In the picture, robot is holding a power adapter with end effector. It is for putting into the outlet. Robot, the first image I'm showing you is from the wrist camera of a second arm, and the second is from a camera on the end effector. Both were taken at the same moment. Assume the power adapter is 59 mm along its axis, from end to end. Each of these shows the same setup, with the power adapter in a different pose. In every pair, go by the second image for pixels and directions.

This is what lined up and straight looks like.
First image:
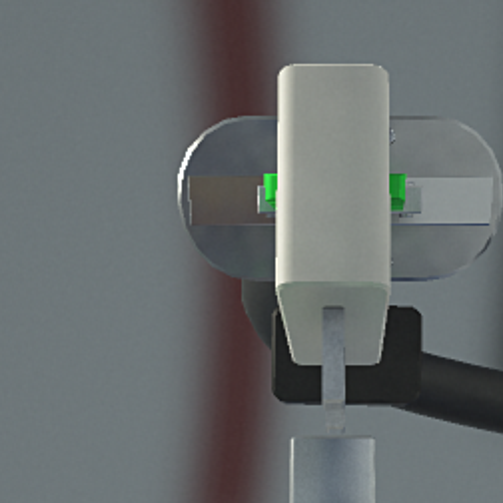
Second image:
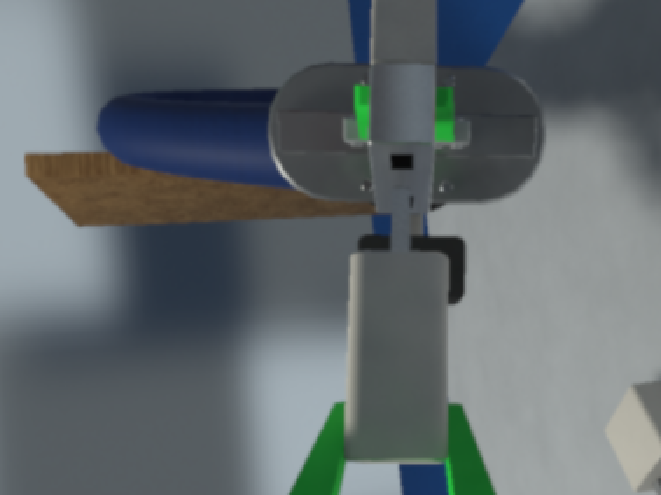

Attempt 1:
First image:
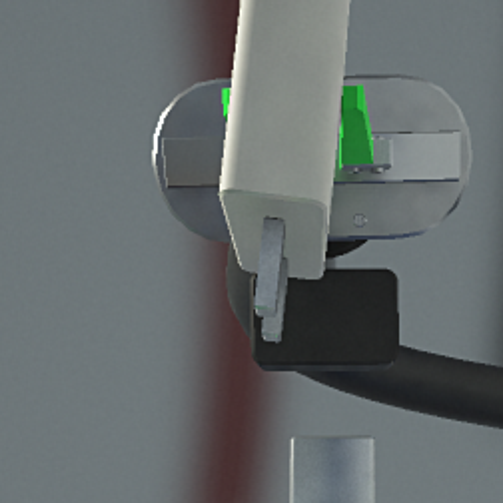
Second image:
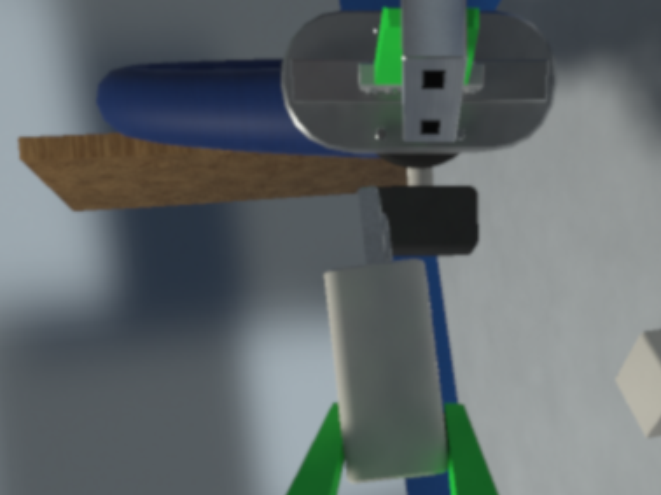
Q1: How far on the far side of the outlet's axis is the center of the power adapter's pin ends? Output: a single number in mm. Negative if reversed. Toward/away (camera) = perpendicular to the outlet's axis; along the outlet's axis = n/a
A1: -7
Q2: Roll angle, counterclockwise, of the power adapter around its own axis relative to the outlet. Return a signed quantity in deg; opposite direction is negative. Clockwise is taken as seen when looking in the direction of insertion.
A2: 3
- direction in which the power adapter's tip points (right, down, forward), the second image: [-0.12, -0.99, 0.06]
